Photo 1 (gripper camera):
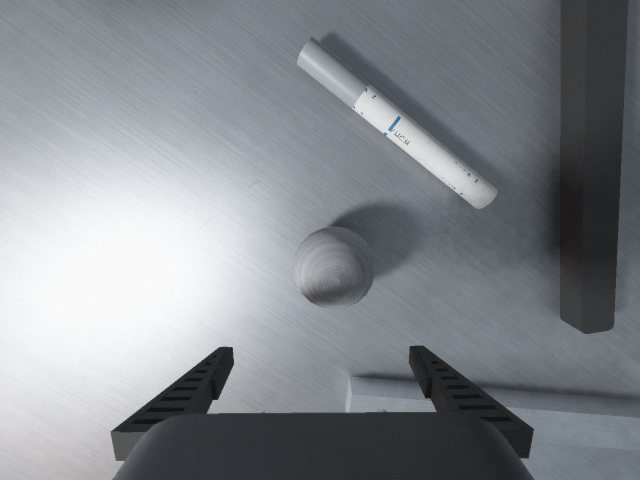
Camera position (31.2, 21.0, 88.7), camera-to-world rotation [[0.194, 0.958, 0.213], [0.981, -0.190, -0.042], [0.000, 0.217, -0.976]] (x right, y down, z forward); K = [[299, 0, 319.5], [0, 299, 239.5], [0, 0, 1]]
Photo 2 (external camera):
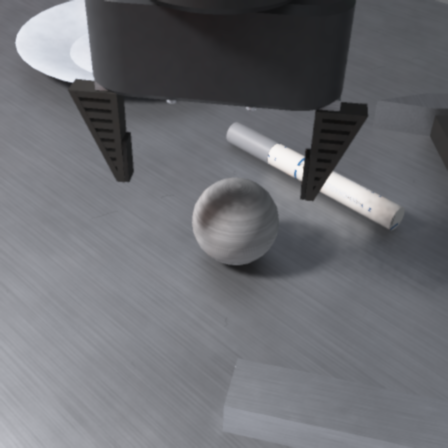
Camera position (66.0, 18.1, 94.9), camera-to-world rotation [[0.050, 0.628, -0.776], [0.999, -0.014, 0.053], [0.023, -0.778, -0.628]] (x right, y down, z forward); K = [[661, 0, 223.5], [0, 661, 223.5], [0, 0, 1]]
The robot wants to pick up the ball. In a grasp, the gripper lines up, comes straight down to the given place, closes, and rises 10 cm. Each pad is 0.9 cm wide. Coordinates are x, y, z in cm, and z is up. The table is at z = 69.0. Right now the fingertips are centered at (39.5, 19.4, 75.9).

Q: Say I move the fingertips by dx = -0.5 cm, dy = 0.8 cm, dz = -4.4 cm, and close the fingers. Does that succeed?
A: No

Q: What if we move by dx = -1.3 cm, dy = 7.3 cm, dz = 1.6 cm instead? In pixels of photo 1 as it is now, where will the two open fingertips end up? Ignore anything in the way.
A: (387, 318) and (593, 316)

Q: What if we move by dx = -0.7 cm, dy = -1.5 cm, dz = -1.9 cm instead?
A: (212, 327) and (368, 326)
